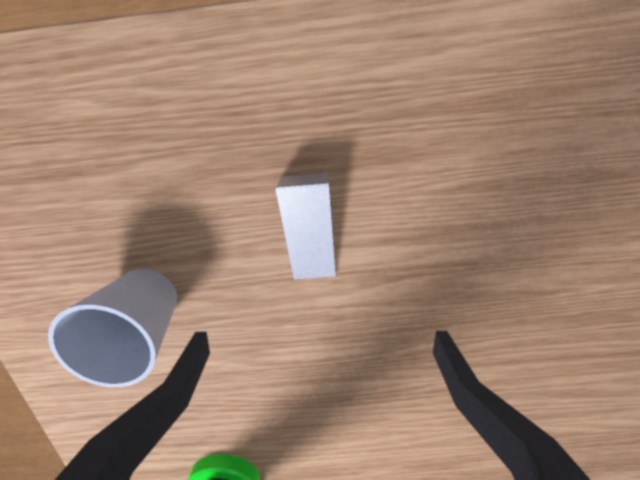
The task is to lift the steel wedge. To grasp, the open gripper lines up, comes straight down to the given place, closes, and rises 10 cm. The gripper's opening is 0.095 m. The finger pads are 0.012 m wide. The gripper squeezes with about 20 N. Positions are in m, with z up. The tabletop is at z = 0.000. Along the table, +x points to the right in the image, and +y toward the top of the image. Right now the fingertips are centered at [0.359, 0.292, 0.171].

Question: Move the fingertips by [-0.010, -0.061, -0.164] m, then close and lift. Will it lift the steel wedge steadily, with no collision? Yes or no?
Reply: No
